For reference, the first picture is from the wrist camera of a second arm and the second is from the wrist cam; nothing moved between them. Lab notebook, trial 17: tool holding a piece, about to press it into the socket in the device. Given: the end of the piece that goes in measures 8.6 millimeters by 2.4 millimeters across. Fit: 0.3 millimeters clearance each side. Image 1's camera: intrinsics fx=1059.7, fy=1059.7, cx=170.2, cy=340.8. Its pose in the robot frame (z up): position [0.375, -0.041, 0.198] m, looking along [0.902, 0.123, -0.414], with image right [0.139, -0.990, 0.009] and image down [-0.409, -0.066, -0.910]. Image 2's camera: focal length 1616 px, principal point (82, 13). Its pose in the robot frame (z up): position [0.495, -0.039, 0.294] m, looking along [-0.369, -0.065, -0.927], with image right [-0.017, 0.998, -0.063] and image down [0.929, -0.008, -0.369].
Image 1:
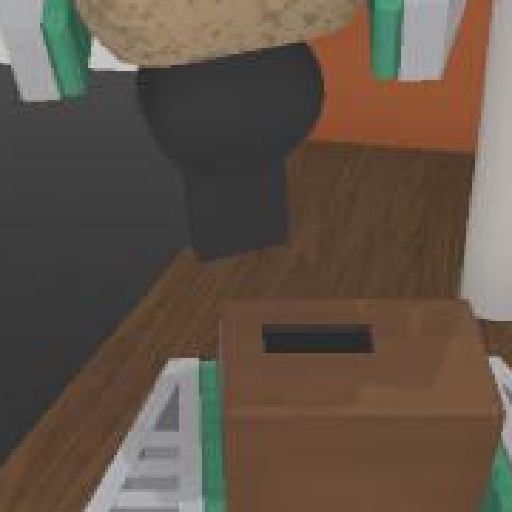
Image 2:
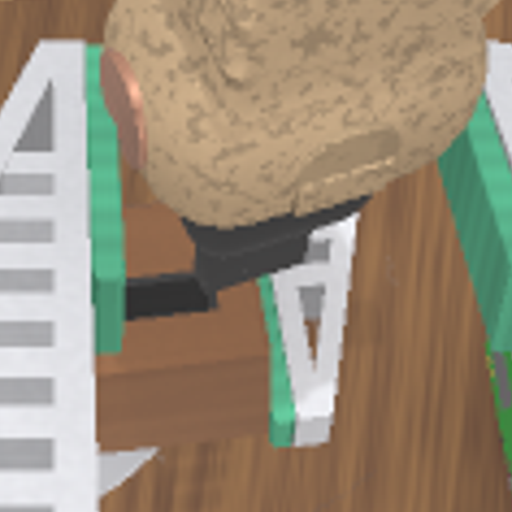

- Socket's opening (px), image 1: (316, 338)
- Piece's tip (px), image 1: (240, 246)
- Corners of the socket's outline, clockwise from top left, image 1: (266, 327), (364, 327), (368, 348), (268, 349)
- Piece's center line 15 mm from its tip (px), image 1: (228, 94)
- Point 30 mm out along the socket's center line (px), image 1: (348, 36)
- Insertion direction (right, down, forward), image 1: [0.01, 0.75, 0.66]
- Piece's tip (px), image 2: (247, 267)
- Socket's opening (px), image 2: (155, 296)
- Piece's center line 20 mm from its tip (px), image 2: (276, 132)
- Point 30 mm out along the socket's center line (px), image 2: (138, 86)
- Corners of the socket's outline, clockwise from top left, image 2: (99, 286), (207, 273), (212, 305), (103, 318)
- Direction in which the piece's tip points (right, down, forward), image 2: [-0.02, 0.59, 0.80]
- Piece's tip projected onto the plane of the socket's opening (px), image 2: (247, 318)
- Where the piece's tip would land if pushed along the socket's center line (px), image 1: (237, 317)

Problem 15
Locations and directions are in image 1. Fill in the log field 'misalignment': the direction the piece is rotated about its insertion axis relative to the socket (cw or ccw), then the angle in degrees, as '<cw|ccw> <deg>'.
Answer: ccw 14

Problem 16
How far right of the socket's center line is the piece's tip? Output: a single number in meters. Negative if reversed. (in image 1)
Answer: -0.0076

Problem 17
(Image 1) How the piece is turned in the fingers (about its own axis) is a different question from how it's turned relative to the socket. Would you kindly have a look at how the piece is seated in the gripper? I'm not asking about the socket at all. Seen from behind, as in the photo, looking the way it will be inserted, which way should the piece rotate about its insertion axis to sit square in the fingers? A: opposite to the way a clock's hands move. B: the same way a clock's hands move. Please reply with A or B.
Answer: B

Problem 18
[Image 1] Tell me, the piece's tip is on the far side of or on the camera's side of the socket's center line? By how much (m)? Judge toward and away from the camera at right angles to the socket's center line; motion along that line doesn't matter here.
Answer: 0.0022 m to the far side

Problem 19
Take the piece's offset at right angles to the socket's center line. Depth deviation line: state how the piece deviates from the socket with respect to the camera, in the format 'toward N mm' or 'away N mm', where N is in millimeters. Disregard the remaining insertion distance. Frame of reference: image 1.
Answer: away 2.2 mm

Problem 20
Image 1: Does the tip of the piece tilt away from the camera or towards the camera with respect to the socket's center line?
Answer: Towards

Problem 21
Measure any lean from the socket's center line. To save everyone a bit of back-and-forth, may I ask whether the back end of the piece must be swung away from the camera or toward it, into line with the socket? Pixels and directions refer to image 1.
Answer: Toward

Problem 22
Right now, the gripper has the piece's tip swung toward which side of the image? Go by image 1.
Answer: Right

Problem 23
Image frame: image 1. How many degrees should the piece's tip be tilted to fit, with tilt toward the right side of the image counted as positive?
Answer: -5°
